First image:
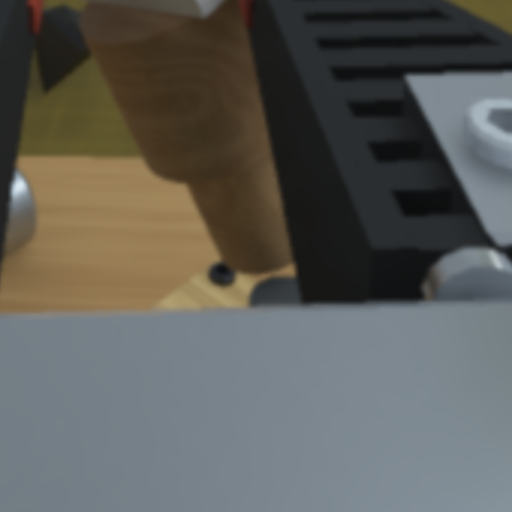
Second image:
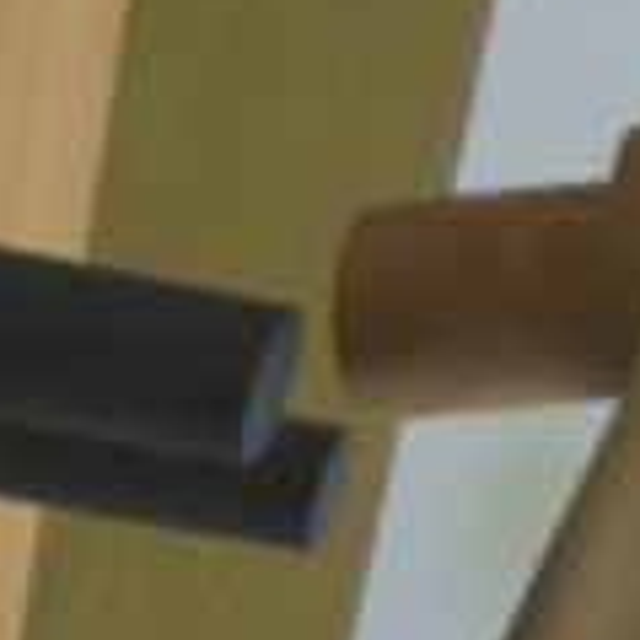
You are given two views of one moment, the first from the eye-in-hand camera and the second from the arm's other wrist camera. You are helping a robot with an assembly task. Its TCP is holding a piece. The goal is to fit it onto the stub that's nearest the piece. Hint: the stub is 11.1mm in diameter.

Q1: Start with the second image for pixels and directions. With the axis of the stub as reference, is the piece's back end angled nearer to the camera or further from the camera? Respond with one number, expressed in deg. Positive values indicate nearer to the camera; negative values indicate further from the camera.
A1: 14

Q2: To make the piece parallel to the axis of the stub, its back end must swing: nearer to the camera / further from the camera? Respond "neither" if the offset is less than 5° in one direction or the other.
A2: further

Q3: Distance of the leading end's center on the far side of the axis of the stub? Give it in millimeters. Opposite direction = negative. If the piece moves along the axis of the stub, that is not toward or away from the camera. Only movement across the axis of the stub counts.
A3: 8.2

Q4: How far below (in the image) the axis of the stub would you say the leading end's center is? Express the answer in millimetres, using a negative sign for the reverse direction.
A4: -6.6

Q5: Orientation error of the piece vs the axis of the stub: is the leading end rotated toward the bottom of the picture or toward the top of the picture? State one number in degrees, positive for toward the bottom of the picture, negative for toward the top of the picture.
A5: 17

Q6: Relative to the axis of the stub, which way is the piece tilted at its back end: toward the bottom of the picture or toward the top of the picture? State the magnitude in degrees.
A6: 17° up
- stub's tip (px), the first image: [287, 303]
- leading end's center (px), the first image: [268, 231]
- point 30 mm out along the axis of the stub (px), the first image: [290, 114]
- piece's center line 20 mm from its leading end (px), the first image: [221, 127]
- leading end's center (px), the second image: [378, 311]
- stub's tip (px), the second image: [274, 384]
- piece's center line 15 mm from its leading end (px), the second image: [572, 292]
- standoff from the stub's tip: 3.8 mm
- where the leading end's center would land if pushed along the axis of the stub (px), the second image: [328, 300]
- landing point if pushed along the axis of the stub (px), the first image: [268, 252]

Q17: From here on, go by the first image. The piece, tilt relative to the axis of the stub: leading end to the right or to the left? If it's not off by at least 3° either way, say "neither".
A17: right

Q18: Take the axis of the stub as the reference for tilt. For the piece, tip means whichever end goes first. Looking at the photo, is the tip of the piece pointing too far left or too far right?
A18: It's pointing too far right.
